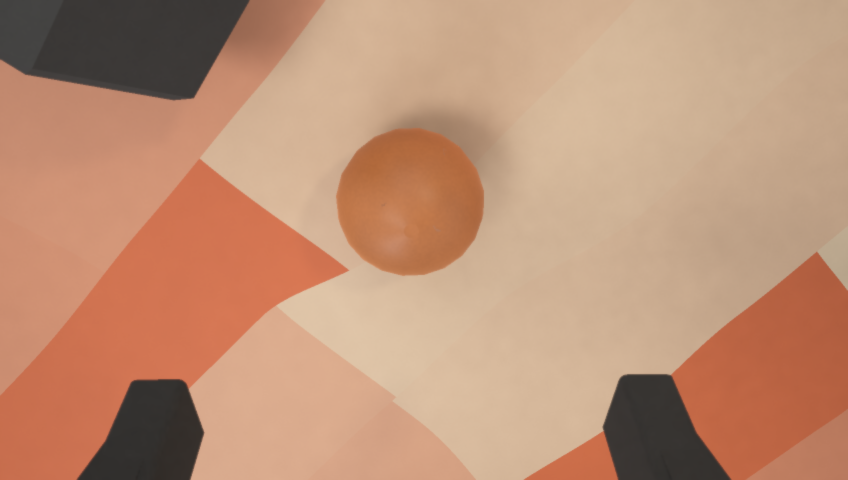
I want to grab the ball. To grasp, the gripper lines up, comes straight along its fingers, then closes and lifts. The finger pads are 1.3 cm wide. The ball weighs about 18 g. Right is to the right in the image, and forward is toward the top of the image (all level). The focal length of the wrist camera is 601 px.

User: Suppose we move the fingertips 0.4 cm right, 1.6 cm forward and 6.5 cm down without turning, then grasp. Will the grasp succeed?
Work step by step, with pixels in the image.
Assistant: Open fingertips: (278, 196) and (554, 195)
Their height above the table: 1.9 cm
Way in: clear.
The fingers overlap it by 2.0 cm from their tips.
Width at the pads: 3.8 cm
Once gripped, the pads press on it head-on.
Weight: about 18 g
Center of mass: (410, 202)
The pads can hold that.
Answer: Yes
